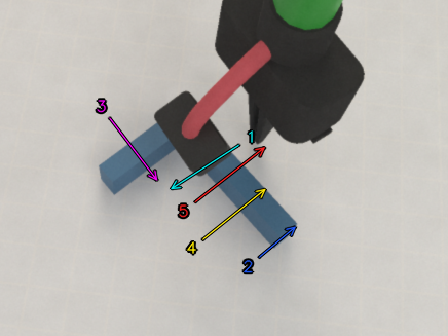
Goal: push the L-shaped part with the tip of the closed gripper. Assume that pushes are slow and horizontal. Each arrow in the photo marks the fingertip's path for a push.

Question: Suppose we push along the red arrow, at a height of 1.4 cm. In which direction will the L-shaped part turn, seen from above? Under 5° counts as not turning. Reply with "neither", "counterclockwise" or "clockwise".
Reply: counterclockwise
